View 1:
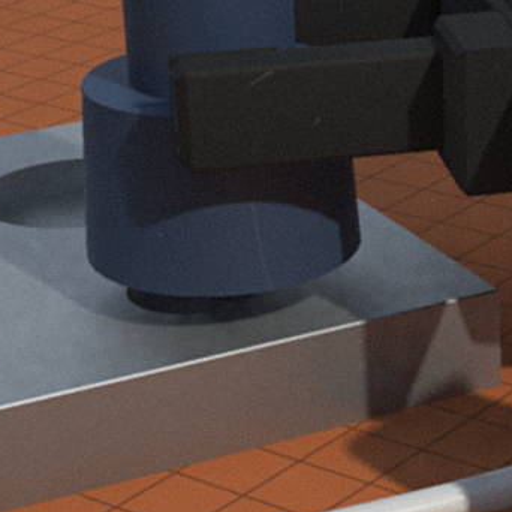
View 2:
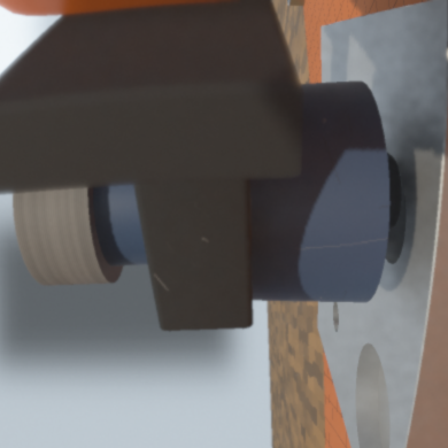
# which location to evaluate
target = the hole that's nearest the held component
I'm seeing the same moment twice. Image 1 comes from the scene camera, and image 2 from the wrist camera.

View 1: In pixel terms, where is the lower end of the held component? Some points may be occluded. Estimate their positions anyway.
(226, 281)
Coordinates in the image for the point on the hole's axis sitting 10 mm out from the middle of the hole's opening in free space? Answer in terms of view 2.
(342, 213)
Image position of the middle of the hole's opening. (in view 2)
(390, 212)
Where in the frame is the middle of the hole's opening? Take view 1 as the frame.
(192, 287)
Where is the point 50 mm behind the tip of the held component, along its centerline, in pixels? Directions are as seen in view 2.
(134, 199)
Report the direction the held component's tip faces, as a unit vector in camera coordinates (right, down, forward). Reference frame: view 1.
[0.05, 0.89, 0.44]
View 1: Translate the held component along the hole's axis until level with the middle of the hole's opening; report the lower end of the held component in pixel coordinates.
(227, 285)
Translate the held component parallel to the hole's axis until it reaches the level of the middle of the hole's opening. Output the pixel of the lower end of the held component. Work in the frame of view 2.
(394, 191)
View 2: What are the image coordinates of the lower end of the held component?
(390, 191)
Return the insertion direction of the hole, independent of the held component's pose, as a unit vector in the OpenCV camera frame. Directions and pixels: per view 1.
[0.04, 0.89, 0.45]
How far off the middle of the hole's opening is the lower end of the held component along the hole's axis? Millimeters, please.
1 mm
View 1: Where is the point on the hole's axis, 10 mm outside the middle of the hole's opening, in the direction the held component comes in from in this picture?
(188, 228)
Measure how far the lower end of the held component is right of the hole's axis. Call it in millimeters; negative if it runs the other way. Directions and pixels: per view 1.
5
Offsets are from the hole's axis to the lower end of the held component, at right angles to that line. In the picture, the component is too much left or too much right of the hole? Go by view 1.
Too much right
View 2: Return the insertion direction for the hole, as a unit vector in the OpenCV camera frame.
[1.00, -0.04, 0.01]
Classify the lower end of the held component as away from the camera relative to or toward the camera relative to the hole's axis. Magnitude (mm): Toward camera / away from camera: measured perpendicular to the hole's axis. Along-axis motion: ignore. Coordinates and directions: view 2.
toward, 3 mm
